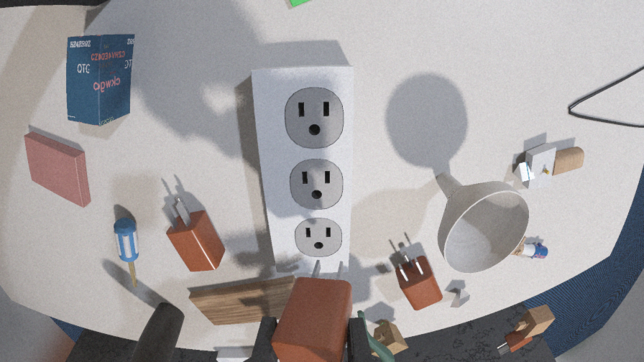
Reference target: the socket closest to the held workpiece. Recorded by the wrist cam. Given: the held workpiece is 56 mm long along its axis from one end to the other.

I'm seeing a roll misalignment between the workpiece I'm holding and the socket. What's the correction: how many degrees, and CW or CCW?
5° CW

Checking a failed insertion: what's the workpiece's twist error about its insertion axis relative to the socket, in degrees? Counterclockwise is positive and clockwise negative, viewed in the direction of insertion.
5°

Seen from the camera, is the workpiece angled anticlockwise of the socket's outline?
Yes

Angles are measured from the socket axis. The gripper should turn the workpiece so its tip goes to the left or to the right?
So the tip goes to the left.

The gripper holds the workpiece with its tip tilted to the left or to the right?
The tip is tilted to the right.

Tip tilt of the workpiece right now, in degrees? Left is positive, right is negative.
-12°

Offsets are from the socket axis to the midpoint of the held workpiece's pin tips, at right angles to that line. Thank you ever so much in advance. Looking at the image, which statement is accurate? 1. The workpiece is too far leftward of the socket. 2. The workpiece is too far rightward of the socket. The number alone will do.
2

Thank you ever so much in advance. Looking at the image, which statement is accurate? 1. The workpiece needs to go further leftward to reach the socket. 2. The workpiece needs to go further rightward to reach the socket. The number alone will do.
1
